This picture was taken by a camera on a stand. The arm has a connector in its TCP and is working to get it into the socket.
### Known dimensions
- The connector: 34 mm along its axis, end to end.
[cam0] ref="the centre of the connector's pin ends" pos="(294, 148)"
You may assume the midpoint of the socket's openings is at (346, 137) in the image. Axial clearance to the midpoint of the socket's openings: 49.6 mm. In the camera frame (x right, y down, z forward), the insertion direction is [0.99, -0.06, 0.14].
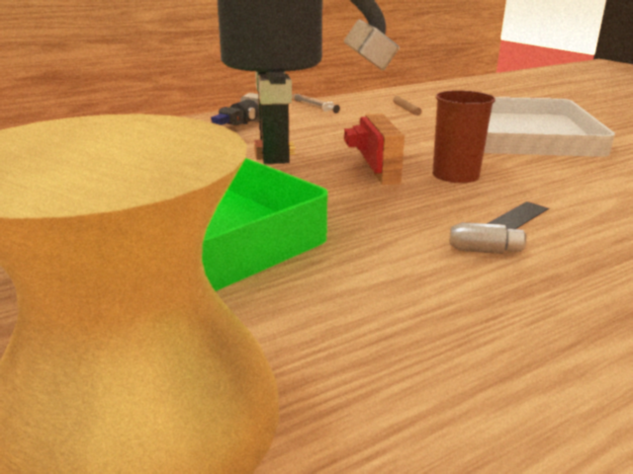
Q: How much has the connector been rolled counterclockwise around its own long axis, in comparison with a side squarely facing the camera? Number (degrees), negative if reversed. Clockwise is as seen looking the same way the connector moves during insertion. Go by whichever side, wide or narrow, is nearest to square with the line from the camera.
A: -18
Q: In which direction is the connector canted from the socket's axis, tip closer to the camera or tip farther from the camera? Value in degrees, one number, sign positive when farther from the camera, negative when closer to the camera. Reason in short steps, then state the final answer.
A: If it were straight, the connector would be seen about 84° from end-on
It's seen about 82° from end-on
Its back end leans 84 - 82 = 2° closer to the camera, so its tip points farther from the camera
Answer: 2
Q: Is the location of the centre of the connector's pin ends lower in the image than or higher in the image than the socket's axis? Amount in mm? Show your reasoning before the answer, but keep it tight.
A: Tip at (294, 148), socket at (346, 137)
Gap along the axis ≈ 49.6 mm
Pushed straight in, it lands at (349, 146)
Its miss has a component of 8.3 px down in the image
Scale that way ≈ 1.12 px/mm
Offset = 8.3 / 1.12 = 7.4 mm
Answer: 7.4 mm lower
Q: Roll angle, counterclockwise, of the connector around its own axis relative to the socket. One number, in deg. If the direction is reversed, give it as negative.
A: 0
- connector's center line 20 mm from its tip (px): (271, 149)
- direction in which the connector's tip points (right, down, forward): [0.98, -0.06, 0.17]
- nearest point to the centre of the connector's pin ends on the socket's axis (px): (292, 140)
